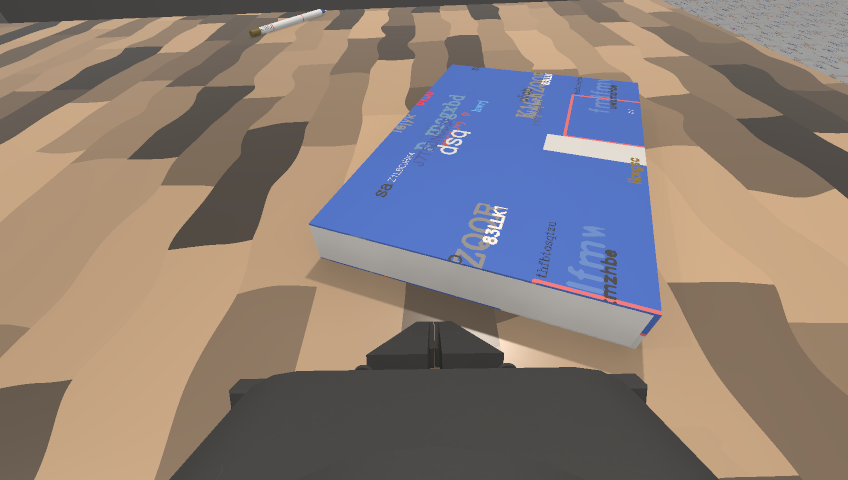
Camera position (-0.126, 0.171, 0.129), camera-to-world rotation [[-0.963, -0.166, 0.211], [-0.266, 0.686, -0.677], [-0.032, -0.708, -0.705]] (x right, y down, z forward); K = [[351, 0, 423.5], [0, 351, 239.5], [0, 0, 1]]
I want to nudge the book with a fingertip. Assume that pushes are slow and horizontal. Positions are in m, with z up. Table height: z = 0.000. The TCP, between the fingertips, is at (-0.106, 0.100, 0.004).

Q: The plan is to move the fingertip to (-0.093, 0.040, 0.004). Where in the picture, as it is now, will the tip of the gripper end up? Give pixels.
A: (437, 225)

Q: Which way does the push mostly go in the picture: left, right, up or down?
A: up

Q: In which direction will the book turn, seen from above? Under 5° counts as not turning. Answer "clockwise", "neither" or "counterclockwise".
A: clockwise
